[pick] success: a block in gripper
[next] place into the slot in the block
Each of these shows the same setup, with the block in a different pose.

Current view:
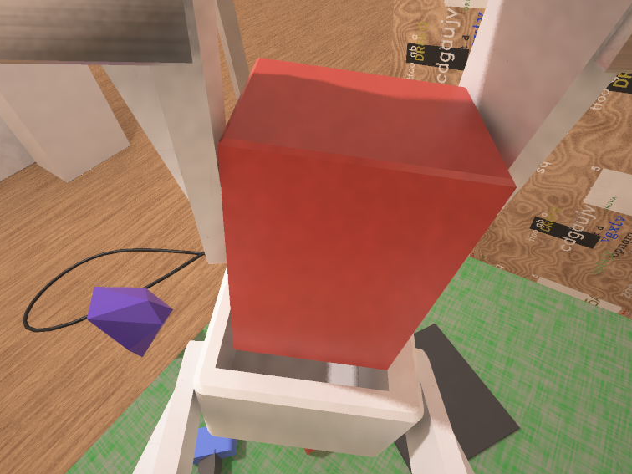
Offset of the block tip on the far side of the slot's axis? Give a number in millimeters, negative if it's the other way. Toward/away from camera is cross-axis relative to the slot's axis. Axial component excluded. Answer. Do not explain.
0.5
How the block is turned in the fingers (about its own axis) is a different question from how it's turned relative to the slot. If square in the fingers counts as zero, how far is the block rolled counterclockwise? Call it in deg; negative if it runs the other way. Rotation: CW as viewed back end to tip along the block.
-12
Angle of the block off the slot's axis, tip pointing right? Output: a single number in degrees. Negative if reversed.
0
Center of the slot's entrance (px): (307, 319)

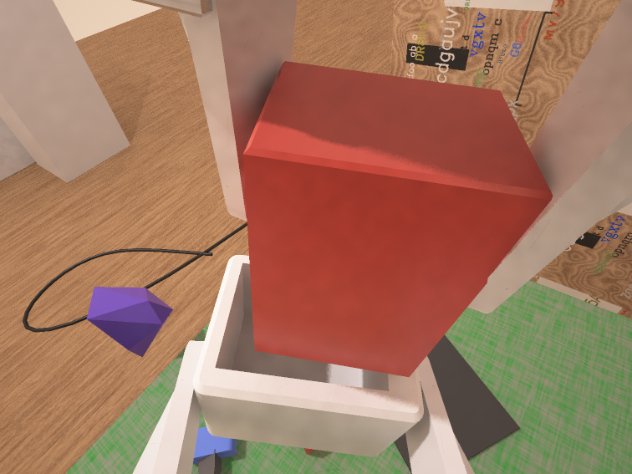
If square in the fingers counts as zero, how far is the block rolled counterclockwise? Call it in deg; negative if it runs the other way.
15
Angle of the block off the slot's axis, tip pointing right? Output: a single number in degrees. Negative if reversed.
1
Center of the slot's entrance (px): (307, 319)
